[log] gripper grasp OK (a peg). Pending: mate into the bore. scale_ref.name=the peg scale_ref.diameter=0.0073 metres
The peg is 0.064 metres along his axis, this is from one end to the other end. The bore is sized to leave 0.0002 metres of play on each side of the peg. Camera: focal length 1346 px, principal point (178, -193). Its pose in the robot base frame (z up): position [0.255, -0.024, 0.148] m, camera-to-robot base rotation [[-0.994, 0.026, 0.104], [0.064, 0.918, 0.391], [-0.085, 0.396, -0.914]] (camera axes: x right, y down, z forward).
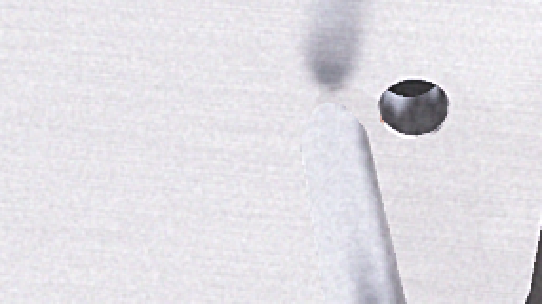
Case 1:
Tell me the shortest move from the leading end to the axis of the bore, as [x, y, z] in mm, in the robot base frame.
[-9.4, 1.6, 0.0]
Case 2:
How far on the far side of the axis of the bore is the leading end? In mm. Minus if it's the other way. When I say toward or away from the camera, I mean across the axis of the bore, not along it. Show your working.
Leading end at (330, 120), bore at (414, 109)
Gap along the axis ≈ 4.2 mm
Pushed straight in, it lands at (329, 97)
Its miss has a component of 15.6 px nearer to the camera
Scale that way ≈ 7.4 px/mm
Offset = 15.6 / 7.4 = 2.1 mm
Final answer: -2.1
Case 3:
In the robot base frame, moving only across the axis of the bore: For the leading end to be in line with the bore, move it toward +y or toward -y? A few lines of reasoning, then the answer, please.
Move to the right ≈ 9.3 mm, along [-1.00, -0.06, 0.00]
Move further from the camera ≈ 2.1 mm, along [-0.06, 1.00, 0.00]
y: 9.3 × -0.06 + 2.1 × 1.0 = 1.5 mm
Final answer: +y
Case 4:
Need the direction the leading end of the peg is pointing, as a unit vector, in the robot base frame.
[0.09, 0.05, -0.99]
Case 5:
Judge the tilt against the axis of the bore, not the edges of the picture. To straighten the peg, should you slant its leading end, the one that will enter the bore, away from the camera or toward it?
toward
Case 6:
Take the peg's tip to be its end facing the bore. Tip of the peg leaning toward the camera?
No
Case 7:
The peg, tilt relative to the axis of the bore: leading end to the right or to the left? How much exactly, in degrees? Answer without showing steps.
5° left
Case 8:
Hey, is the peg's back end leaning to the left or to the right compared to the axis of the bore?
right
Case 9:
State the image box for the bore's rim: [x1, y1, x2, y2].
[379, 80, 448, 137]
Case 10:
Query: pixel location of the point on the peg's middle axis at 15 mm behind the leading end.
(346, 205)
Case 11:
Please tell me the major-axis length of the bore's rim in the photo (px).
69
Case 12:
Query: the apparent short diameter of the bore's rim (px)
56
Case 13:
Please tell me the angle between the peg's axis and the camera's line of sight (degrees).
34
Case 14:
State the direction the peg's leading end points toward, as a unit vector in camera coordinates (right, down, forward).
[0.00, -0.35, 0.94]
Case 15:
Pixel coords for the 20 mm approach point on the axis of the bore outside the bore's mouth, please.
(429, 230)
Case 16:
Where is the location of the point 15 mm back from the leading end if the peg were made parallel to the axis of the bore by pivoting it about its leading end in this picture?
(333, 211)
